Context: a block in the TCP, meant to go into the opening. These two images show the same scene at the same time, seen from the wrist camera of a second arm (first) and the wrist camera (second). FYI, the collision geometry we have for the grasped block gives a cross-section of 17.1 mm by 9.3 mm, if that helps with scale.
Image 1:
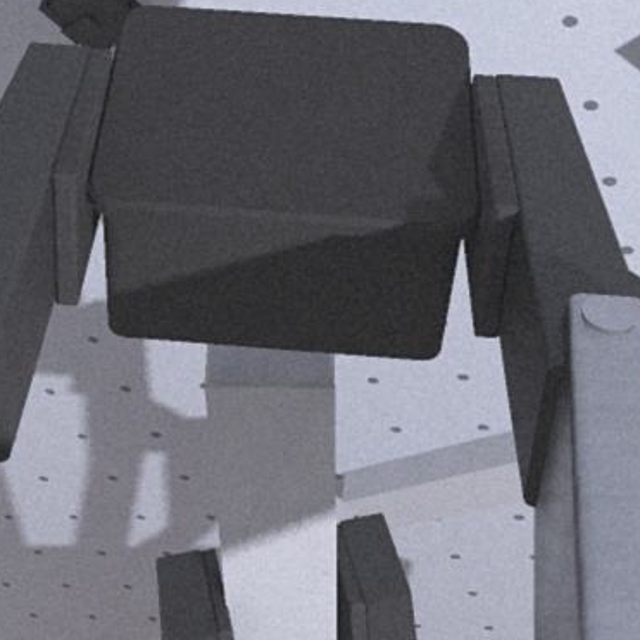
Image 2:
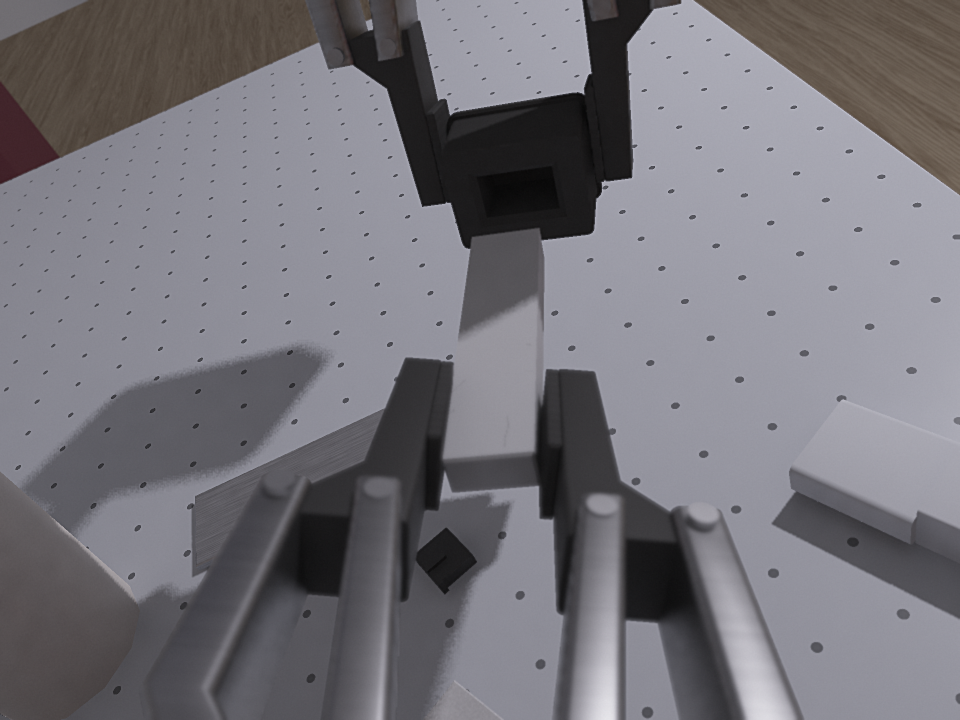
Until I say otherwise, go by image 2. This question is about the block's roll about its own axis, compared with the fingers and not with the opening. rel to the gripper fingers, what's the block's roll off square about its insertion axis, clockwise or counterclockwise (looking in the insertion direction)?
counterclockwise
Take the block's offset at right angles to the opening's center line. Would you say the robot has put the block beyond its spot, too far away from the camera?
Yes
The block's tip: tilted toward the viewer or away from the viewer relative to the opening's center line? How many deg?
away, 1 degree
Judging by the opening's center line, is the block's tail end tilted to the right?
yes
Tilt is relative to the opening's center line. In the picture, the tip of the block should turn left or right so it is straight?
right
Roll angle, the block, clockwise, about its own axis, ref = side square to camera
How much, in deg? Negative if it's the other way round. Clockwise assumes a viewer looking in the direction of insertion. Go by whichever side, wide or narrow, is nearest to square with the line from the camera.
-14
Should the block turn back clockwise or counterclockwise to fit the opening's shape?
counterclockwise
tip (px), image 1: (270,355)
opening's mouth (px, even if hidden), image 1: (279,250)
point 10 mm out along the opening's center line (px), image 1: (275,303)
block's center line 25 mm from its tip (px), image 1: (275,464)
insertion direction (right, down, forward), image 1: [0.02, -0.78, -0.63]
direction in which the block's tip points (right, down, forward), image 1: [-0.06, -0.78, -0.63]
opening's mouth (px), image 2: (517,195)
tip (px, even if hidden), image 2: (508,247)
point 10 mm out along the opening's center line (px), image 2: (513,214)
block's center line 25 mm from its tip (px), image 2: (504,305)
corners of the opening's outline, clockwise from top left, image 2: (475,179), (551,169), (559,211), (486,221)
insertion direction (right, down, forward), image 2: [0.14, -0.65, 0.75]
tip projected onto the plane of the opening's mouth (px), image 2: (517,201)
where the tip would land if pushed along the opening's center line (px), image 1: (277,239)
